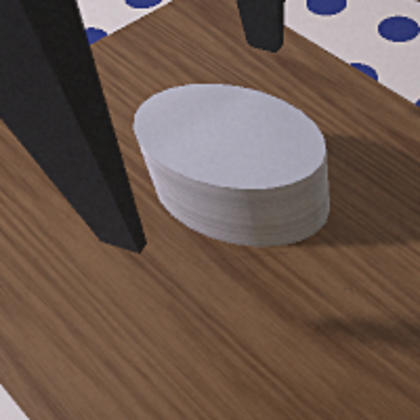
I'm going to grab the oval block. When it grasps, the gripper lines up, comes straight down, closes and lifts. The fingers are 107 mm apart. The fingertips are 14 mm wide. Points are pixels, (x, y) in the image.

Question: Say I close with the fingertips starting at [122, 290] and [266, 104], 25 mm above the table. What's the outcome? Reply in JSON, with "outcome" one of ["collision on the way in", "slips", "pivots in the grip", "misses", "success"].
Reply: {"outcome": "success"}
